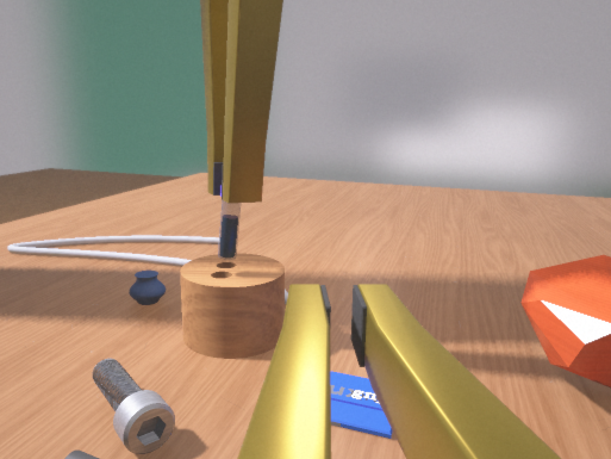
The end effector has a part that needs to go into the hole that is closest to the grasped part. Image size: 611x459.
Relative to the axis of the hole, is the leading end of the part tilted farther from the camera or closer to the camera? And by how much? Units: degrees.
1° farther
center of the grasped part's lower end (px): [227, 257]
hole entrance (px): [221, 274]
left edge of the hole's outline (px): [210, 275]
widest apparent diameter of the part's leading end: 17 px
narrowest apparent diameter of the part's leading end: 5 px
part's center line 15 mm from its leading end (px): [229, 227]
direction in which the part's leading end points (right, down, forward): [-0.11, 0.96, 0.26]
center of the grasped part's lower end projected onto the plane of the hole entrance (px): [227, 273]
